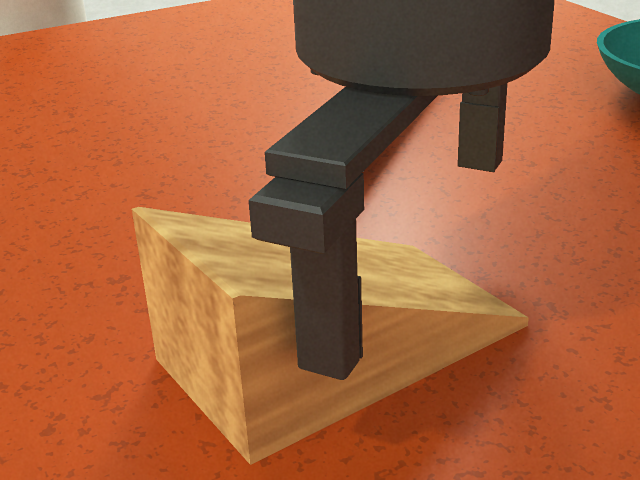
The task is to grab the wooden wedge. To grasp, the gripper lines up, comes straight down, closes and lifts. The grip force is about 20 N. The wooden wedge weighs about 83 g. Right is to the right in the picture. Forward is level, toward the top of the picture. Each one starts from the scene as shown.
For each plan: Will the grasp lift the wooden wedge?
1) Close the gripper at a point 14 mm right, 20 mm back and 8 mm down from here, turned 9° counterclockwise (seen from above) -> No.
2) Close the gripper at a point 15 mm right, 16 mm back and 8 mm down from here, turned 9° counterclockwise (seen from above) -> No.
